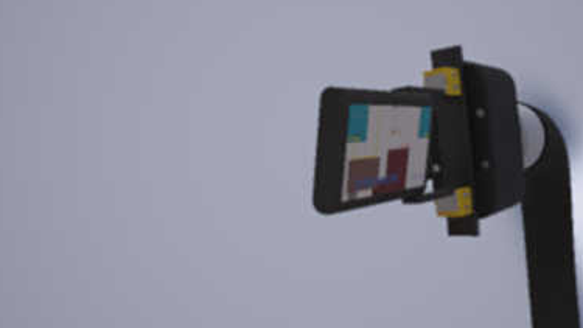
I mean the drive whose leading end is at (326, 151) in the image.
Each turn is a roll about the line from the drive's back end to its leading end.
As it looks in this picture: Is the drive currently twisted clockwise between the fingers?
Yes
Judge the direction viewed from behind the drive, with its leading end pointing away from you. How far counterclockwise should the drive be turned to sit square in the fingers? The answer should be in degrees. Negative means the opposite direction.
-13
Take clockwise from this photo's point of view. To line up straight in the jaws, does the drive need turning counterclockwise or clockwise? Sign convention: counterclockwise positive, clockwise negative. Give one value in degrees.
13
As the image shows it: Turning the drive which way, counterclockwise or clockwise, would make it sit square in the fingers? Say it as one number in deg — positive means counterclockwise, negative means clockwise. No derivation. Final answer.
13
